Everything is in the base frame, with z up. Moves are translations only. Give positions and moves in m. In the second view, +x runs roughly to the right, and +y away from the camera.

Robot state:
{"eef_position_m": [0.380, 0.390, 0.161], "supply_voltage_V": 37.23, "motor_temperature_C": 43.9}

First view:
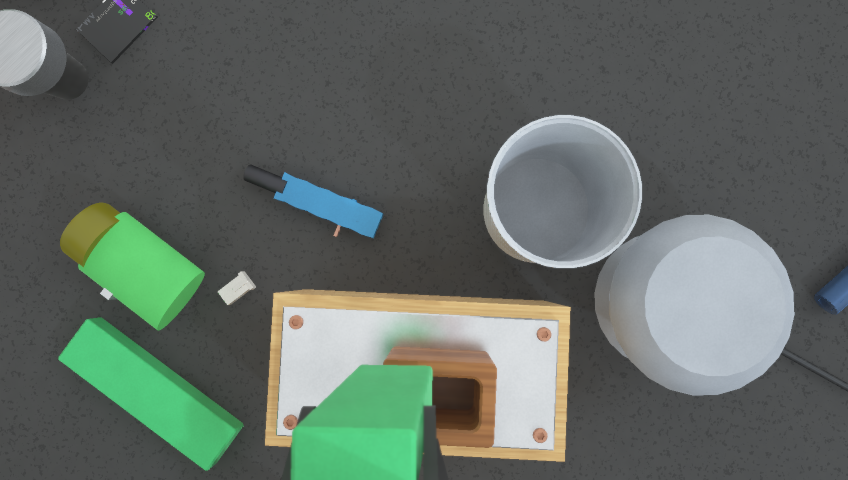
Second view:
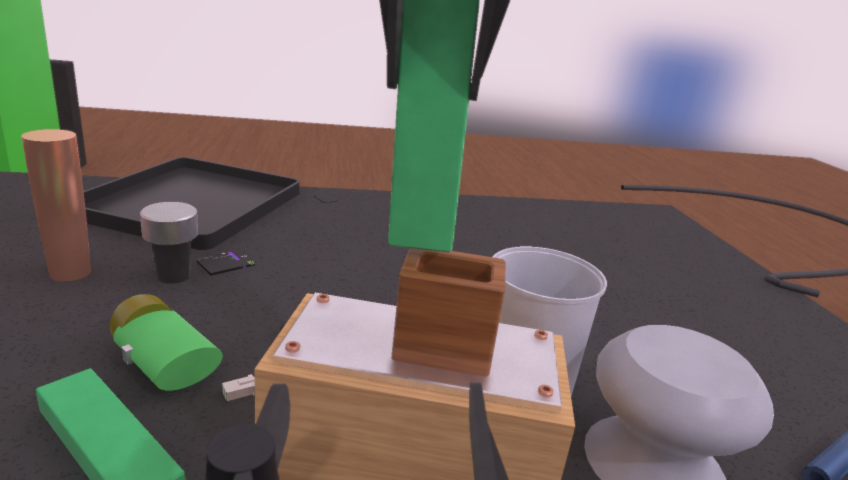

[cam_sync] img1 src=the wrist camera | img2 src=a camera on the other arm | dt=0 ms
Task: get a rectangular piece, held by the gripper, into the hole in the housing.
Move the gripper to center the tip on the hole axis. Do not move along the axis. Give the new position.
[0.394, 0.384, 0.161]
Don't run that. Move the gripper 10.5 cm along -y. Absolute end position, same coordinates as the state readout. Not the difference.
[0.380, 0.285, 0.161]
